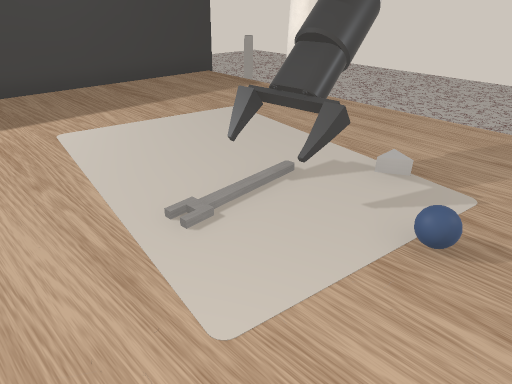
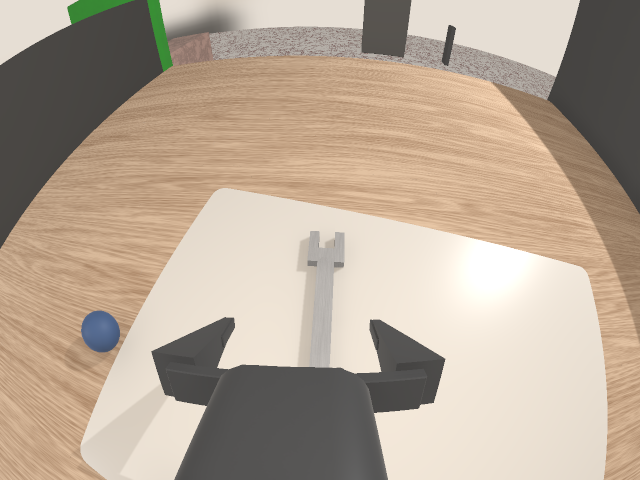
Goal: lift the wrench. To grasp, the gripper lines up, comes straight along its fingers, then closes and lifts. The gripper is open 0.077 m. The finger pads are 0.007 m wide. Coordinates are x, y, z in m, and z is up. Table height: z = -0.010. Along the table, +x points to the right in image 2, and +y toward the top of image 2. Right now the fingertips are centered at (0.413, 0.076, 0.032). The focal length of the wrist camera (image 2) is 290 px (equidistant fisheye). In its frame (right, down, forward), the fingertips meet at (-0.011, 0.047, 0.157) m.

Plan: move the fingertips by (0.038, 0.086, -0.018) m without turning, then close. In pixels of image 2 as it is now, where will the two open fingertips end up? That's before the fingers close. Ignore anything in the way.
(305, 227) and (402, 228)

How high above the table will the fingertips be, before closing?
0.024 m

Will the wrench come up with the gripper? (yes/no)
no

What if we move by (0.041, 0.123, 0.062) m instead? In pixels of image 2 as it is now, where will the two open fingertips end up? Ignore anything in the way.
(308, 111) and (417, 116)

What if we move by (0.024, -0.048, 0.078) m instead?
(224, 383) and (500, 370)

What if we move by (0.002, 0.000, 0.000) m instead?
(238, 322) and (373, 324)

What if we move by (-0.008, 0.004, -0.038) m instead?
(237, 336) and (348, 339)

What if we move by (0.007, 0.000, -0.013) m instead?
(251, 330) and (377, 331)

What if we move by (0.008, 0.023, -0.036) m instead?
(262, 311) and (370, 312)

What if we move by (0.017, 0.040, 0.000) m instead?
(269, 265) and (390, 265)
